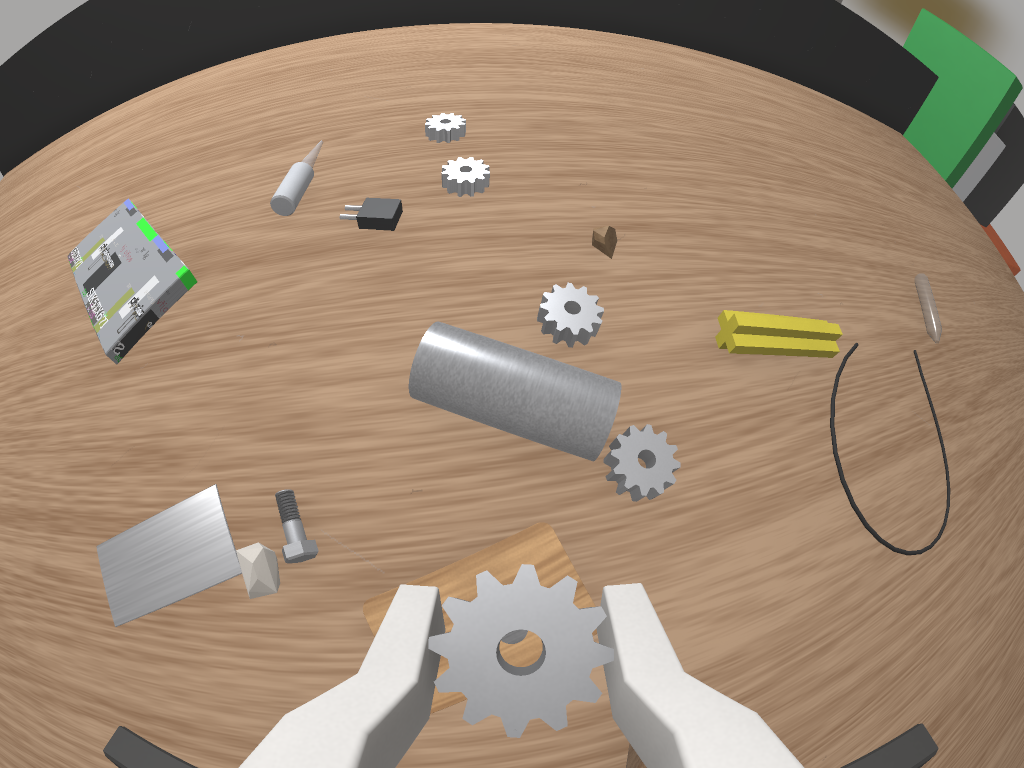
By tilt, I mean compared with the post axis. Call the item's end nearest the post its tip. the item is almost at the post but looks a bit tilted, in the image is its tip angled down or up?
its tip is angled down.

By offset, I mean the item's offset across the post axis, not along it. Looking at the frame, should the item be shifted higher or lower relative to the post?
Higher

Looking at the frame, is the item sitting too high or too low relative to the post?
Too low

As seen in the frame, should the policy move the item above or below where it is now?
Above

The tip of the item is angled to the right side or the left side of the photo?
It is angled to the right side.

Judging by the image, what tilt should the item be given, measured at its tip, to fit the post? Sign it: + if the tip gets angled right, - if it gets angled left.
-6°

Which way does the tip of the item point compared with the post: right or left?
Right
